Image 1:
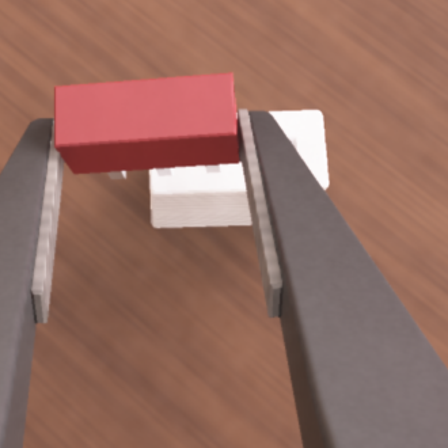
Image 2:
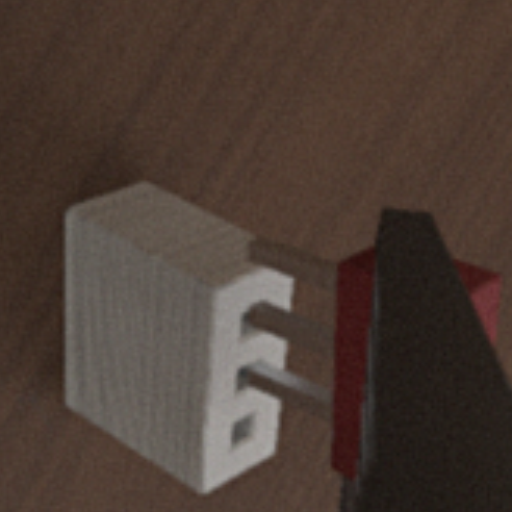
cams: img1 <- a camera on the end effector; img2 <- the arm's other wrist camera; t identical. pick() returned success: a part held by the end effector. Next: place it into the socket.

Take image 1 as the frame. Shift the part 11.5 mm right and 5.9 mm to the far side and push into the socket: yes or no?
No. Swing the part's rear end 6° right, pivoting on its tip. Then make that move, and guide it straight in.
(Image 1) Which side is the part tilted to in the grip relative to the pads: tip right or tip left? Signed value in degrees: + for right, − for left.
6
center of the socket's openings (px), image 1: (236, 151)
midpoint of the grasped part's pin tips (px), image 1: (165, 169)
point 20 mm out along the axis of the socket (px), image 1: (247, 111)
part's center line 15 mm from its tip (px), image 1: (155, 142)
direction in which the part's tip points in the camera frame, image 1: [0.16, 0.29, 0.94]
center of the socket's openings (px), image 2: (248, 378)
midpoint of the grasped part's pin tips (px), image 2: (255, 312)
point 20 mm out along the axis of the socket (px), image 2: (373, 450)
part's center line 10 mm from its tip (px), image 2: (320, 339)
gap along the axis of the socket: 3.3 mm
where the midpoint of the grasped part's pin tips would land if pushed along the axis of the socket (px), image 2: (234, 301)
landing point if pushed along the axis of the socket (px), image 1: (165, 174)
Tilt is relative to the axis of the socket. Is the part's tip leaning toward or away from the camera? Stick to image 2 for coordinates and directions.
It's leaning away from the camera.
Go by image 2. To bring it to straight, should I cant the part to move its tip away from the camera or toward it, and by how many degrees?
Tip toward the camera, 4°
